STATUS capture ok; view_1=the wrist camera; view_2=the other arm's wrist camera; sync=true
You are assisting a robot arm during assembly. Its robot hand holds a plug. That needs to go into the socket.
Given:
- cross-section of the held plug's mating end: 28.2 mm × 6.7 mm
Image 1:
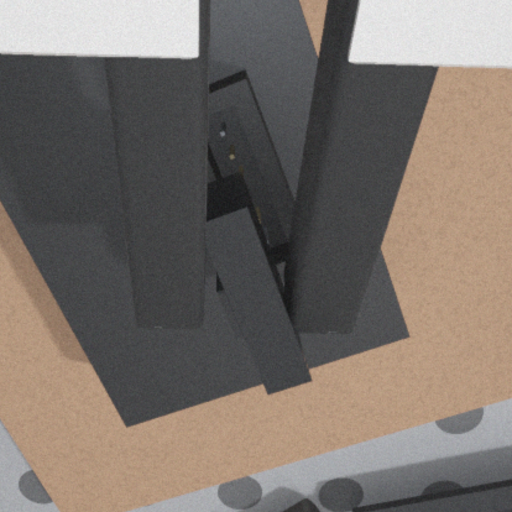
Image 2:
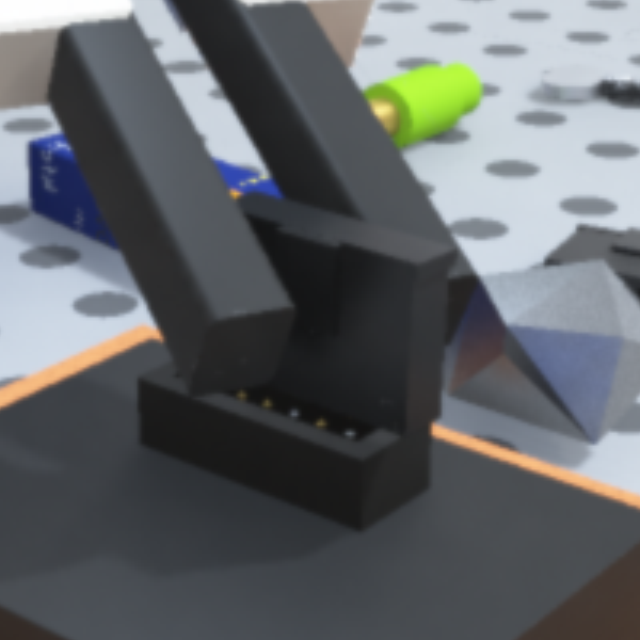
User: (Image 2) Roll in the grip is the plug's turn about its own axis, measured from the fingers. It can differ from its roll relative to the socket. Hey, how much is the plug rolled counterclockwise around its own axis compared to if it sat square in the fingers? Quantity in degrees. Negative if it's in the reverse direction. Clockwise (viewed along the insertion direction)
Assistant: 22

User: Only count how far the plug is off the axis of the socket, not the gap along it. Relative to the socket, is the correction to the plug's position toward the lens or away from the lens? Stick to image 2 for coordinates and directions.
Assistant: Away from the lens

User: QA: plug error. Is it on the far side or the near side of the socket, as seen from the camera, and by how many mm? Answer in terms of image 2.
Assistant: Near side, 7.6 mm
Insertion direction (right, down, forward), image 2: [0.01, 0.93, 0.37]
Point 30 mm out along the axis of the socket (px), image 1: (247, 263)
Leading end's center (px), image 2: (326, 394)
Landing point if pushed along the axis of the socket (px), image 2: (326, 425)
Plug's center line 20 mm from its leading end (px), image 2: (331, 234)

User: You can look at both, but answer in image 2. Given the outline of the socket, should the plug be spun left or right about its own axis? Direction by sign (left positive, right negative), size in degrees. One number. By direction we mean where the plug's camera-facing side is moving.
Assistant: -1
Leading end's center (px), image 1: (250, 252)
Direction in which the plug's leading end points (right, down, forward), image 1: [0.00, -0.43, 0.90]

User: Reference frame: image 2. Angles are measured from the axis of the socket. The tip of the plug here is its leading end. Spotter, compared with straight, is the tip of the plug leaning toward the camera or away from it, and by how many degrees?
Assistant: Toward the camera, 2°

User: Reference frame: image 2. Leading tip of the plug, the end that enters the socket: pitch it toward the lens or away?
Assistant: Away
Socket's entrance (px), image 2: (280, 397)
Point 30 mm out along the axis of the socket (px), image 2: (280, 164)
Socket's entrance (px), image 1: (245, 192)

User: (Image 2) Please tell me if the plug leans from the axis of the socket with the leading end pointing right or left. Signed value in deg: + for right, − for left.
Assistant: -1

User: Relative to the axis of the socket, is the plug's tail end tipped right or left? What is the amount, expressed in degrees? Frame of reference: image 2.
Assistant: Right, 1°

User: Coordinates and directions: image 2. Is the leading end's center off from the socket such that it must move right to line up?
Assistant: No

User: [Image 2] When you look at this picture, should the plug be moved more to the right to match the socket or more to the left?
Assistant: left
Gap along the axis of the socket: 4.0 mm
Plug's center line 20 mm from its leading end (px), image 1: (257, 303)
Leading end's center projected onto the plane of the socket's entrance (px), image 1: (250, 243)

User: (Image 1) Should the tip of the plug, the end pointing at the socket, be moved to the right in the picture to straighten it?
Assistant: Yes

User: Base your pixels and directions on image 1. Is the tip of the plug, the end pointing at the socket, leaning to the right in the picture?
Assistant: No
